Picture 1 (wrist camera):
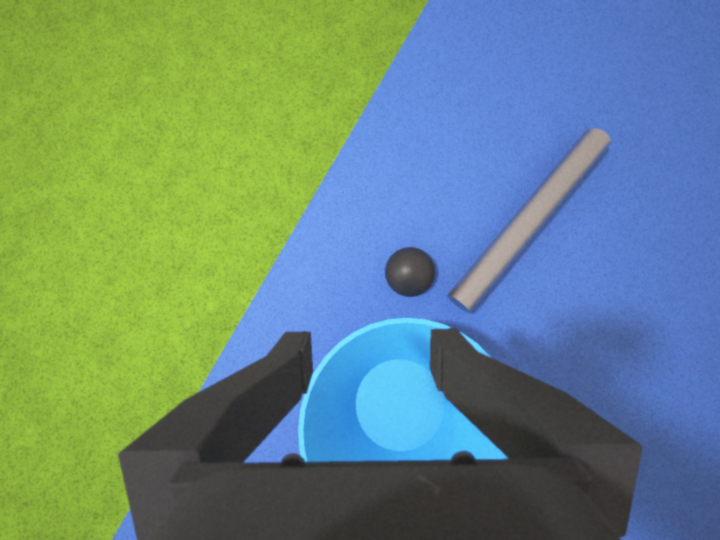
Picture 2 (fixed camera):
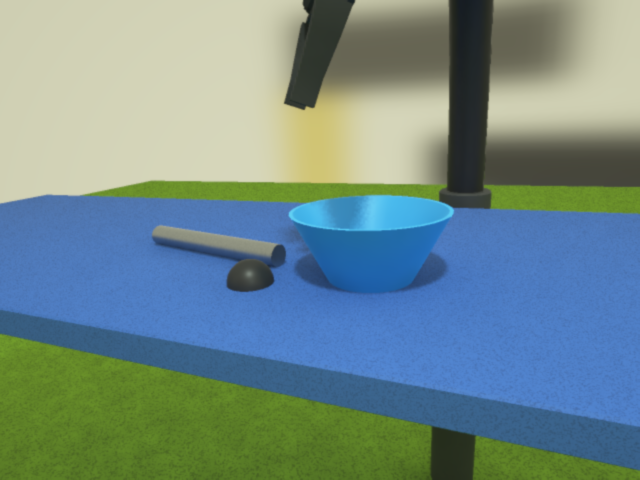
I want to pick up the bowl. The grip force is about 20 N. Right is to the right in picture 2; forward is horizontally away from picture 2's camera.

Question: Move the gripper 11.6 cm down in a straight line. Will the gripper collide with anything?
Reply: Yes.
